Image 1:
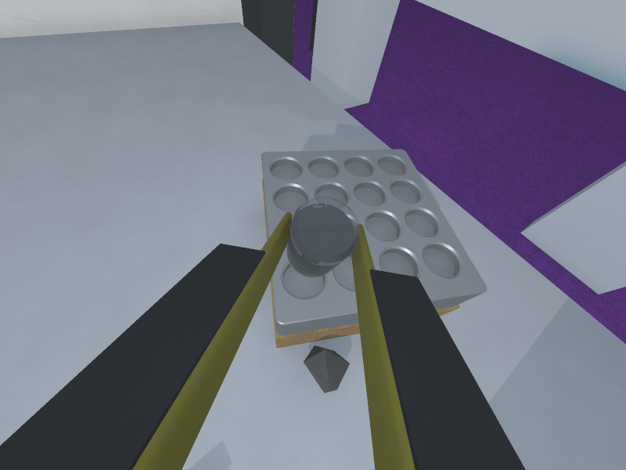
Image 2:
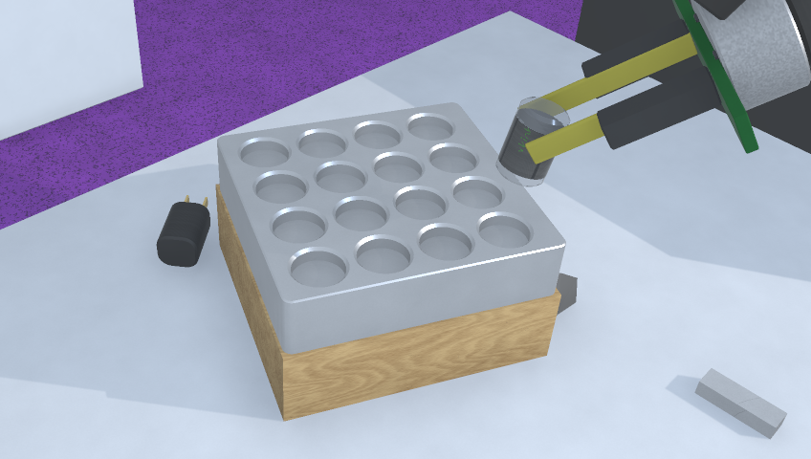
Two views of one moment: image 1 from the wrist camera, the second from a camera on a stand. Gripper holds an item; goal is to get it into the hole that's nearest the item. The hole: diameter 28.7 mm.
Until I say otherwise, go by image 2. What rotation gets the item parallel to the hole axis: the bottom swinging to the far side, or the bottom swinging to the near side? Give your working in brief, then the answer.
Bottom at (518,174)
30 mm back along its center line: (539,126)
If it were straight, that would be at (527,126)
The difference has a component of 4.1 px to the far side
At about 1.04 px/mm, that's 4.1 / 1.04 = 3.9 mm
Its top leans asin(3.9 / 30) = 7° that way, so its bottom points to the near side
Answer: far side
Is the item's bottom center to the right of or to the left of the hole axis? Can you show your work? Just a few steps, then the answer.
Bottom at (518,174), hole at (505,229)
Gap along the axis ≈ 36.7 mm
Pushed straight in, it lands at (508,228)
Its miss has a component of 3.4 px right
Scale that way ≈ 1.81 px/mm
Offset = 3.4 / 1.81 = 1.9 mm
Answer: right
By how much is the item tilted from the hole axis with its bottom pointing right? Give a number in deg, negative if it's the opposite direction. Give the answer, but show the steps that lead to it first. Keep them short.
Bottom at (518,174)
30 mm back along its center line: (539,126)
If it were straight, that would be at (527,126)
The difference has a component of 11.8 px right
At about 1.96 px/mm, that's 11.8 / 1.96 = 6.0 mm
Its top leans asin(6.0 / 30) = 12° that way, so its bottom points left
Answer: -12
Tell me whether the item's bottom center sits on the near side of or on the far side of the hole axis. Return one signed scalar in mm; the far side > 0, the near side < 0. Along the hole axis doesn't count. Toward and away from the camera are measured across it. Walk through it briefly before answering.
Image 2: bottom at (518,174), hole at (505,229)
Image 1: bottom at (311,253), hole at (304,276)
Let g be the gap along the axis, d the offset away from image 2's camera, and s the offset to the right in image 2
s ≈ 1.9 mm
In image 2 it looks 30.0 mm out along the axis: 0.79 g + 0.62 d = 30.0
In image 1 it looks 1.4 mm across the axis (right is positive): 0.98 d - 0.22 s = 1.4
Solving: g = 36.5 mm, d = 1.9 mm
Answer: 1.9
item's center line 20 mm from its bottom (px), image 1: (318,242)
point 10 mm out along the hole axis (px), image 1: (305,269)
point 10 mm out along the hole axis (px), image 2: (507,215)
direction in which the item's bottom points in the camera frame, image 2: [-0.29, 0.80, 0.53]
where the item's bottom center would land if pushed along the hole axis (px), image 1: (305,279)
